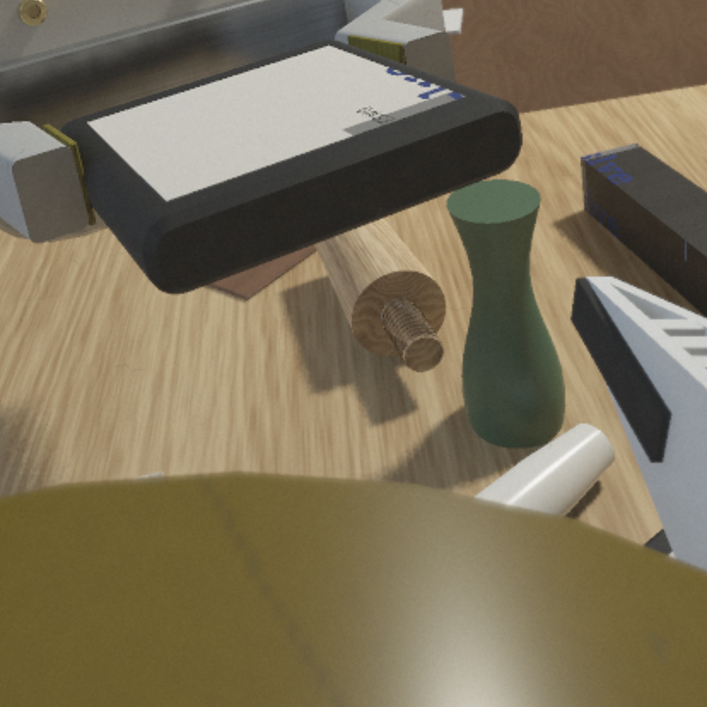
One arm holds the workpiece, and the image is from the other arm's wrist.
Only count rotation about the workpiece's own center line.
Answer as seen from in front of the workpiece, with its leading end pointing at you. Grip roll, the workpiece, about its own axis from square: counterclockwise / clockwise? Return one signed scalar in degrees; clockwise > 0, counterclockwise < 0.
-2

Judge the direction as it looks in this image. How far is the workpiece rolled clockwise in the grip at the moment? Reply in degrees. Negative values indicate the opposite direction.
-2

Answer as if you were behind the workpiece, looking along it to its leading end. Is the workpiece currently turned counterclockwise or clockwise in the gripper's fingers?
clockwise
